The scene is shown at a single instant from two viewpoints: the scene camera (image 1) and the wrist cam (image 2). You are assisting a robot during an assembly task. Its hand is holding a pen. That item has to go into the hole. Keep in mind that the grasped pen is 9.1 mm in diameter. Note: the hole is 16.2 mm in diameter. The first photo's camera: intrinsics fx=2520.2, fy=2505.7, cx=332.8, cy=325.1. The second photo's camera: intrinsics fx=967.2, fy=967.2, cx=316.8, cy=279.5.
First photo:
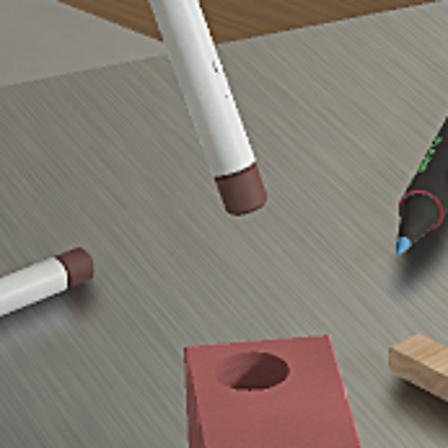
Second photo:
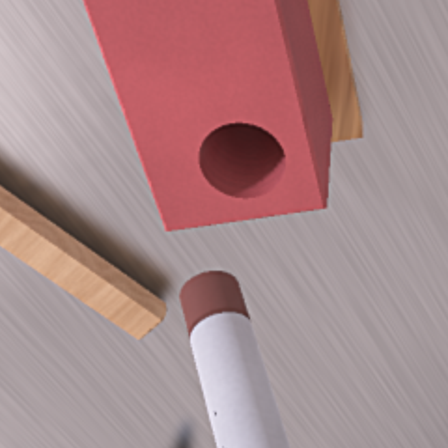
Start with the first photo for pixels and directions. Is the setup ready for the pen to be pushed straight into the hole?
Not yet. Tilt the pen's back end 17° right and 12° towards the camera, pivoting on its leading end. Then push it straight in.
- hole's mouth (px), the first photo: [251, 371]
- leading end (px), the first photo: [248, 208]
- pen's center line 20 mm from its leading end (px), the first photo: [216, 119]
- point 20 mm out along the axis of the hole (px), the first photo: [248, 289]
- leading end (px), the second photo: [208, 287]
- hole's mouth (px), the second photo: [242, 161]
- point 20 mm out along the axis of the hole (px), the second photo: [229, 223]
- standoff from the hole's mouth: 40.3 mm
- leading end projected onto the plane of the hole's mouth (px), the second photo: [237, 150]
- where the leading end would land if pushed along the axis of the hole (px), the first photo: [254, 376]
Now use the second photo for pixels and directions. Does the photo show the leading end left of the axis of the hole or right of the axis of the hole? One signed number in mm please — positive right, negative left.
-1.3
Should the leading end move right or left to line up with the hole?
right
